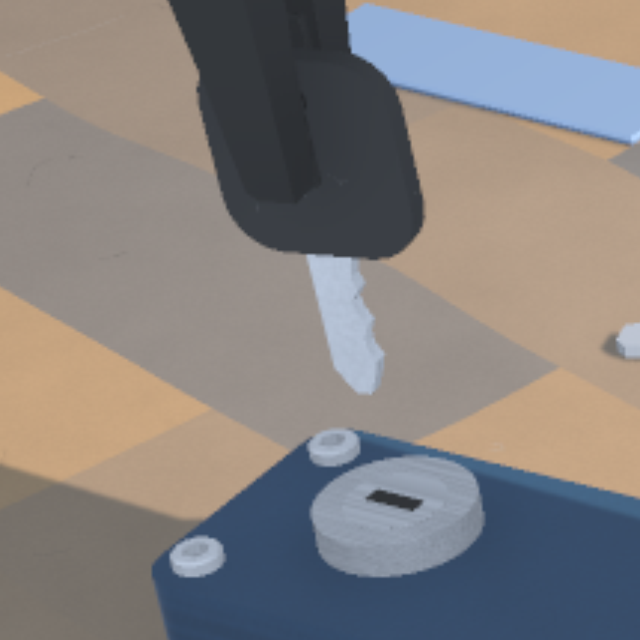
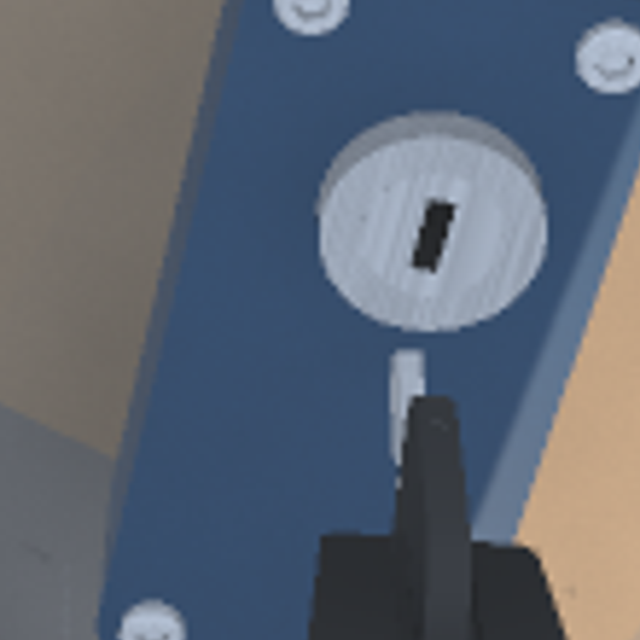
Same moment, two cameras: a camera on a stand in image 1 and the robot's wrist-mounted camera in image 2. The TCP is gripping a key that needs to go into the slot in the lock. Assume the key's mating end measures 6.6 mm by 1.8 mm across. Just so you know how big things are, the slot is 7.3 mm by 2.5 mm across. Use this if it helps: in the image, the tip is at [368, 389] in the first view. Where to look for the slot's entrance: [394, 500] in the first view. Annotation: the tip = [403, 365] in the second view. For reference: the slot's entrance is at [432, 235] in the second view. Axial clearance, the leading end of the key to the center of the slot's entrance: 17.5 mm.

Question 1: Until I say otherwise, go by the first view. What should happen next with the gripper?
Roll the key 8 deg clockwise, as seen from its rear end. Move the key 3.6 mm away from the camera. Then slide it straight in.
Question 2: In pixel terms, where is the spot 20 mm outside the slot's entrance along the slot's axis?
[365, 355]
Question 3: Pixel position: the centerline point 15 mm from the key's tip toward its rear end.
[341, 276]
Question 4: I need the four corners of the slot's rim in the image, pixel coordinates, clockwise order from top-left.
[363, 499], [376, 489], [425, 501], [413, 512]
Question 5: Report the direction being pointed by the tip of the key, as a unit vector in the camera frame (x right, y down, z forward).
[0.10, 0.84, 0.53]
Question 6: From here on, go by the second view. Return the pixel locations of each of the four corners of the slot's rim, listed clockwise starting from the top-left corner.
[428, 198], [457, 203], [436, 272], [408, 267]
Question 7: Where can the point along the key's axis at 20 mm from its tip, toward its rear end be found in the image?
[415, 514]
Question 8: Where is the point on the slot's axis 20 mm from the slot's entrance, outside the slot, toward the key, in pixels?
[446, 368]
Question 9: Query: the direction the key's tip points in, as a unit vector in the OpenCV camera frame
[0.02, -0.43, 0.90]
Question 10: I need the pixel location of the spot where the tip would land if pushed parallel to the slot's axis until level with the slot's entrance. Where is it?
[394, 250]
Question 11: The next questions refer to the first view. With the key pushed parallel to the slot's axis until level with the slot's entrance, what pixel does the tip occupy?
[394, 516]
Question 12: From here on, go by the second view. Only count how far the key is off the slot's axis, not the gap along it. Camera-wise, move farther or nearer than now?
Nearer
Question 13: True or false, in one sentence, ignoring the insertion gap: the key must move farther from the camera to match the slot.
False, it must not move farther from the camera.
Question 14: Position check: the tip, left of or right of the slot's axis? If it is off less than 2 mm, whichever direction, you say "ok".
Left
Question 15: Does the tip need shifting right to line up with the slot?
Yes
